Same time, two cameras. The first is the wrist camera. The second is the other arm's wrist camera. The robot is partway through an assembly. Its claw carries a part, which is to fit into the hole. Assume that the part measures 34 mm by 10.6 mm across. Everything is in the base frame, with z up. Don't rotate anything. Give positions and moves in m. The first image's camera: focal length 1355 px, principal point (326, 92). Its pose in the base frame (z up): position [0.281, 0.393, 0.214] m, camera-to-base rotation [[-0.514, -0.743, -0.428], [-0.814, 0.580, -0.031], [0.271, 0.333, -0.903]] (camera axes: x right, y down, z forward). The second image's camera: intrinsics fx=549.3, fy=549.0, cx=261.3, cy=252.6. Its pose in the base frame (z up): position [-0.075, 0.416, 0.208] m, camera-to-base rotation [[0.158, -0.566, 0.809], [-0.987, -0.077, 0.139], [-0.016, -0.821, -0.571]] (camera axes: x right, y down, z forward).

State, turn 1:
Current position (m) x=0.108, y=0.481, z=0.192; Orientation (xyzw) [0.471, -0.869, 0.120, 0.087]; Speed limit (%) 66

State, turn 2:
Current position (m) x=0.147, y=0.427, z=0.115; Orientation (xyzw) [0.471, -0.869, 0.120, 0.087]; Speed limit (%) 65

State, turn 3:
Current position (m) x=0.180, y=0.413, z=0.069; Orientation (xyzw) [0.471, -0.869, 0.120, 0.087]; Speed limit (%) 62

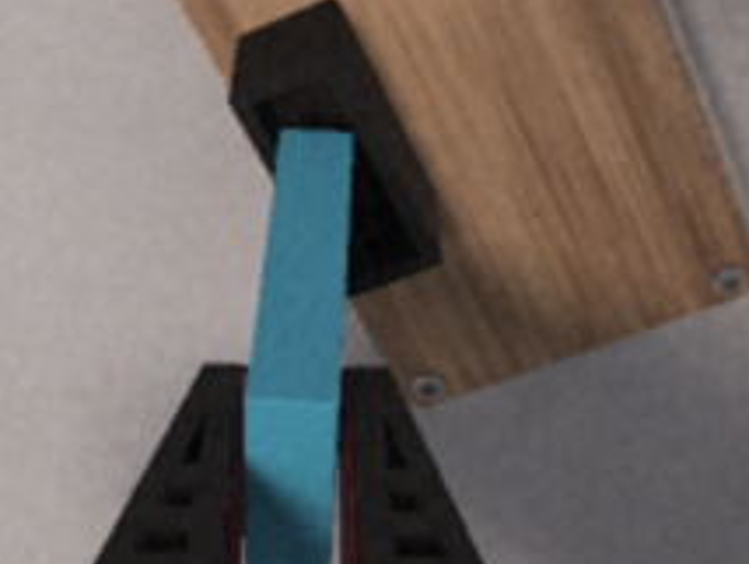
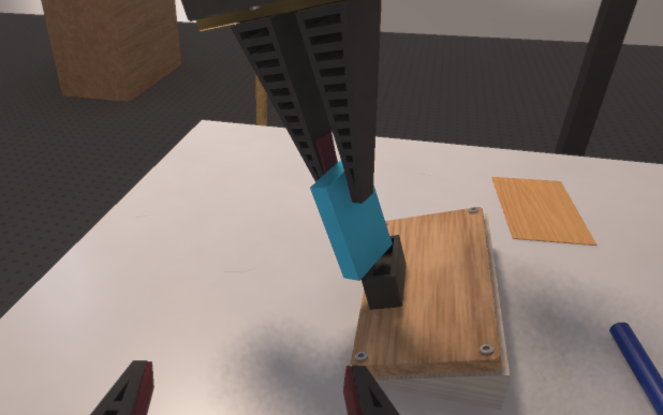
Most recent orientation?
[0.471, -0.869, 0.120, 0.087]
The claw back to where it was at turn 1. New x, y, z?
x=0.108, y=0.481, z=0.192
